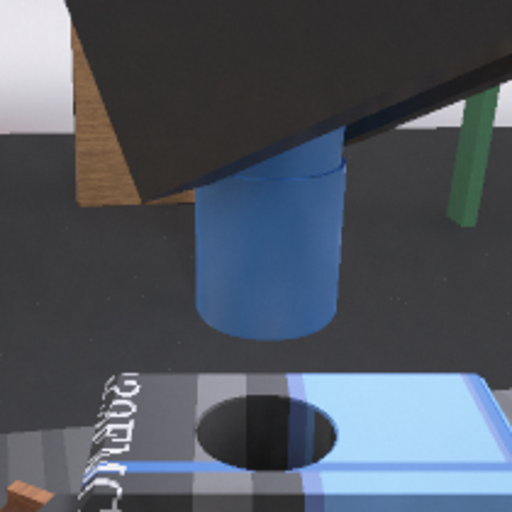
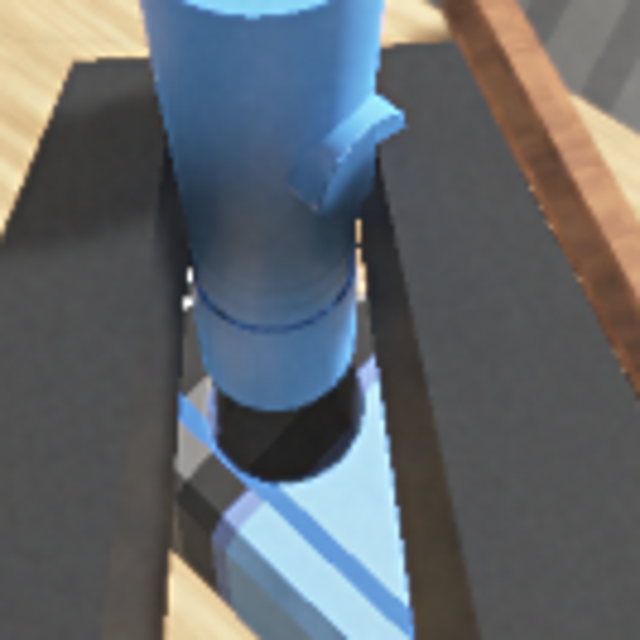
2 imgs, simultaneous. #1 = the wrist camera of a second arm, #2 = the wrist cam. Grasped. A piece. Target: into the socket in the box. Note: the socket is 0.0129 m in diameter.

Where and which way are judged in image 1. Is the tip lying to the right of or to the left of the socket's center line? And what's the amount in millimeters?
0 mm
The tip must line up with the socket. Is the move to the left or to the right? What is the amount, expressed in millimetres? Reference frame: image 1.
0 mm
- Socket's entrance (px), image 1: [266, 430]
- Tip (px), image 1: [265, 311]
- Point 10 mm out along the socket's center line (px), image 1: [268, 331]
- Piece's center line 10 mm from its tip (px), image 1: [269, 197]
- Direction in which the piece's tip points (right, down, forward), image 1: [0.00, 0.90, 0.44]
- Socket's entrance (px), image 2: [284, 404]
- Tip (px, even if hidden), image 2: [277, 337]
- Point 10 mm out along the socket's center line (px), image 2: [282, 350]
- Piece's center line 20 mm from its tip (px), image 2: [271, 201]
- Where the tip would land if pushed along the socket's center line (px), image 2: [279, 404]
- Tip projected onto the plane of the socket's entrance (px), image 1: [262, 431]
